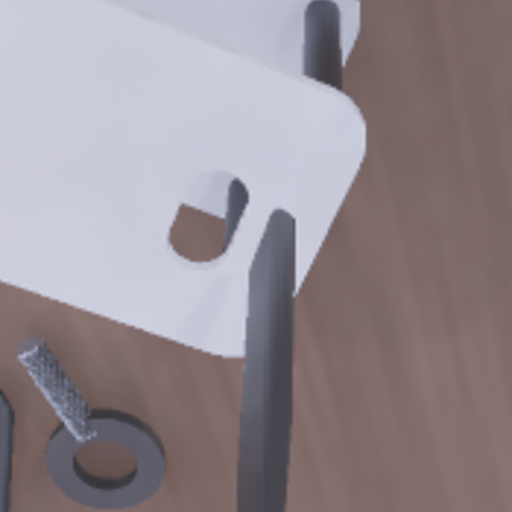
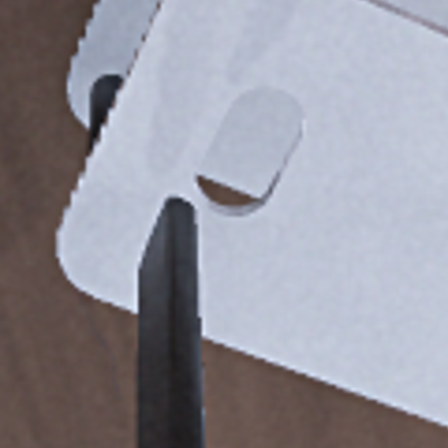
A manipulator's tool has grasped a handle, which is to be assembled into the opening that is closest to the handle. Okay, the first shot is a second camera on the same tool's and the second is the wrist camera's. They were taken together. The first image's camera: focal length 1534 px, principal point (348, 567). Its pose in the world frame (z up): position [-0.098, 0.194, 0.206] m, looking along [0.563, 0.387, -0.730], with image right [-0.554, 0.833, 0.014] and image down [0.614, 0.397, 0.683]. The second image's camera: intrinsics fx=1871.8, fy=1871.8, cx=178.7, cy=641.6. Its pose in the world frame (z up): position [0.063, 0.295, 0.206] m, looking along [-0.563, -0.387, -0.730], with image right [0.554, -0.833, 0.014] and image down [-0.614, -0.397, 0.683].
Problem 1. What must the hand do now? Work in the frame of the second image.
Roll the handle 3° clockwise, as seen from its rear end. Shift the handle 8.6 mm to the right and 2.8 mm nearer to the camera. Then push it straight in.
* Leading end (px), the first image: (273, 229)
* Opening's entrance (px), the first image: (207, 221)
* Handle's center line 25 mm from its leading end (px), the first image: (268, 350)
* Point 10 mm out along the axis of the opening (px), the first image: (203, 264)
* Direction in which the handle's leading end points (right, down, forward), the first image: [-0.01, -0.68, 0.73]
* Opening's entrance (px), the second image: (249, 153)
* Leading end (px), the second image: (166, 222)
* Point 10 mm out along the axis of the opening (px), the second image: (254, 204)
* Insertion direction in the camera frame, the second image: [-0.01, -0.68, 0.73]
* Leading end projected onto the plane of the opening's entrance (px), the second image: (165, 183)
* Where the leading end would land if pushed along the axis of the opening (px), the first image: (274, 197)
